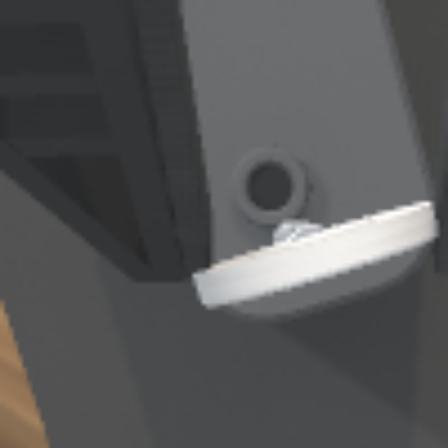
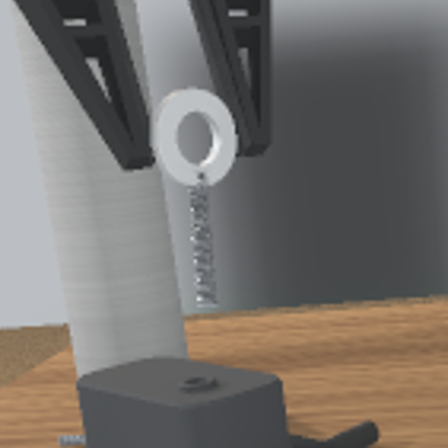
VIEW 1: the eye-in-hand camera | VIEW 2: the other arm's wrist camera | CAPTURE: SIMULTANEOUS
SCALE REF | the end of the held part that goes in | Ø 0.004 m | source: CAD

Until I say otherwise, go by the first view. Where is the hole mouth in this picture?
(270, 187)
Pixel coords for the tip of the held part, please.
(295, 243)
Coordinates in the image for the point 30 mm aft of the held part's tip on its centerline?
(315, 254)
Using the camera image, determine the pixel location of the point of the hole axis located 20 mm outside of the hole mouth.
(263, 186)
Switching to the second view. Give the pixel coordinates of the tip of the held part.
(207, 305)
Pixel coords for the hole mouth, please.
(197, 380)
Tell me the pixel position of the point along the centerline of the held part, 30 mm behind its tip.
(195, 143)
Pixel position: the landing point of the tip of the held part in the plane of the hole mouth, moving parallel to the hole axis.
(218, 381)
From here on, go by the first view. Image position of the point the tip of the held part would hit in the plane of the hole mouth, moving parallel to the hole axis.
(297, 239)
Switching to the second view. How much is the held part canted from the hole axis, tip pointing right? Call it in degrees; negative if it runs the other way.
-3.5
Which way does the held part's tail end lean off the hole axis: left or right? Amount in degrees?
right, 3.5°
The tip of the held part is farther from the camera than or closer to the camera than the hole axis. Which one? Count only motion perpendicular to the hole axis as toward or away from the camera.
closer
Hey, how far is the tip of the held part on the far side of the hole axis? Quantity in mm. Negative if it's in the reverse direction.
-4
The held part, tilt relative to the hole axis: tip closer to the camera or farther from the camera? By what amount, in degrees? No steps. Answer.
closer, 1.0°
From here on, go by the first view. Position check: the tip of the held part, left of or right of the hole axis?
right
